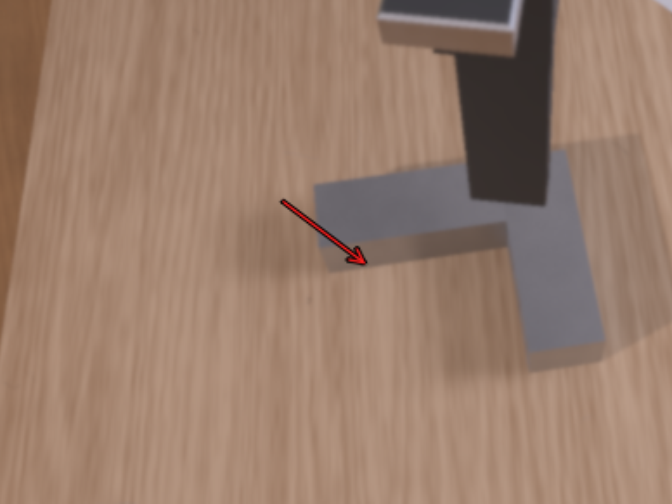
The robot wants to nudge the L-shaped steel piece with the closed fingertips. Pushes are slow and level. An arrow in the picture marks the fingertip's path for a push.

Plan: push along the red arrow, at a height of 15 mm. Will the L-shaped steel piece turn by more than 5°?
Yes

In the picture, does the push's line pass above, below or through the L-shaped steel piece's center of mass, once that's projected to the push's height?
Below it

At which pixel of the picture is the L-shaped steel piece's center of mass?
[484, 238]

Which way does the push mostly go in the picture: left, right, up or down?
right

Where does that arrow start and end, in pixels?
From [283, 201] to [363, 262]
